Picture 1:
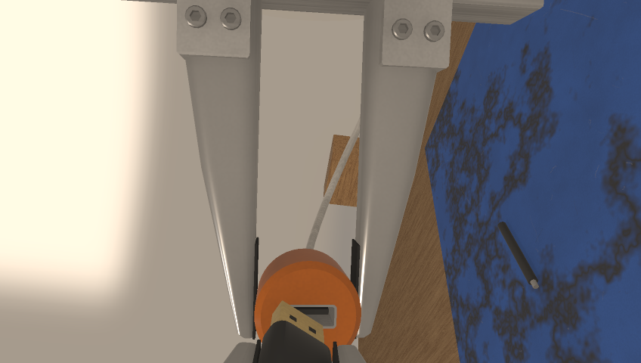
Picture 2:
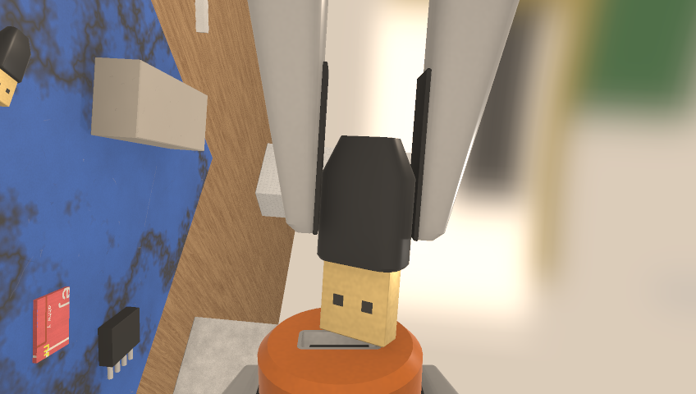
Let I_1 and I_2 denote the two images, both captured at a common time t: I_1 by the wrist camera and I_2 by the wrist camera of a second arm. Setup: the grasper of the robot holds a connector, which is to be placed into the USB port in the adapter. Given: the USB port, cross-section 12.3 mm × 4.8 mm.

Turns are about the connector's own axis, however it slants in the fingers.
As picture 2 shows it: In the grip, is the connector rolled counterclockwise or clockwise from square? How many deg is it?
clockwise, 32 degrees
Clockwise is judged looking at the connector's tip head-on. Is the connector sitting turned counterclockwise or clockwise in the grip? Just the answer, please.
counterclockwise
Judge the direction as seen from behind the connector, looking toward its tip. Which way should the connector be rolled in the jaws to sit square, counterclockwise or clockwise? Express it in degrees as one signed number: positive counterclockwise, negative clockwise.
+32
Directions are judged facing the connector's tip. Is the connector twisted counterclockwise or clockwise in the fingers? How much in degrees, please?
counterclockwise, 32 degrees
